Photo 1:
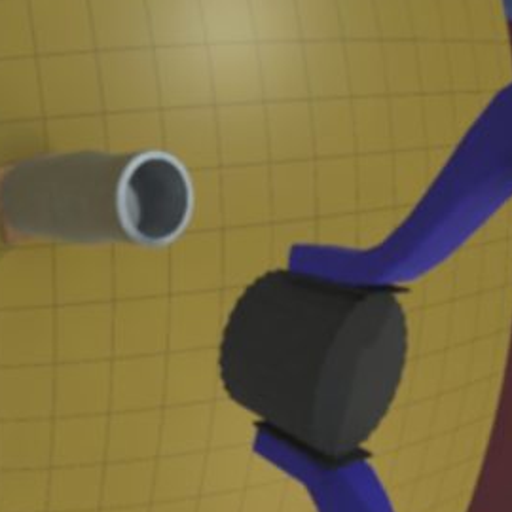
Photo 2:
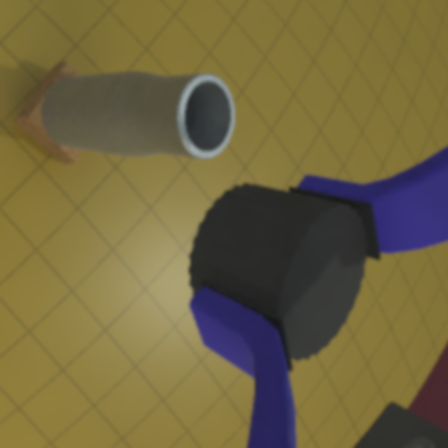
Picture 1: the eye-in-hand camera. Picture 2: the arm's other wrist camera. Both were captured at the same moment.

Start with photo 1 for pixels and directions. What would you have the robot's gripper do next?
Swing the grasped cap's back end 2° up in the image, pivoting on its leading end. Shift the grasped cap 25.6 mm up in the image and 17.9 mm closer to the camera. Then guide it straight on.
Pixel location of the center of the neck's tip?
[157, 198]
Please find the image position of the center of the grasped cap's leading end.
[269, 339]
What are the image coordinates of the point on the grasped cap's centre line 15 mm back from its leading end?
[318, 358]
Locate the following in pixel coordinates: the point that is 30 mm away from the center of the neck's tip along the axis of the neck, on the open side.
[239, 198]
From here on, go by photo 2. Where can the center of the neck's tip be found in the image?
[208, 116]
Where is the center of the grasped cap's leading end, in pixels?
[236, 250]
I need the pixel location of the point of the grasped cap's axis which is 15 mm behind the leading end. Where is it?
[282, 267]
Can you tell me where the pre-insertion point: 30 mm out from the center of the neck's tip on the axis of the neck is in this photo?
[290, 119]
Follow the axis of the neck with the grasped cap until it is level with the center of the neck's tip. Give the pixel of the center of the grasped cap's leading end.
[164, 226]
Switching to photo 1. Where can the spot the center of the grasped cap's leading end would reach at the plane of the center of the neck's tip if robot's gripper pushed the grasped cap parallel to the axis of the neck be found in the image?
[195, 315]
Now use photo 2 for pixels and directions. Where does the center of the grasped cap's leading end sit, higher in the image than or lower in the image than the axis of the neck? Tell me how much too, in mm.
29.7 mm lower
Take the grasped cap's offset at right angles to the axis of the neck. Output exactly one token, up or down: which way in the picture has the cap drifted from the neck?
down
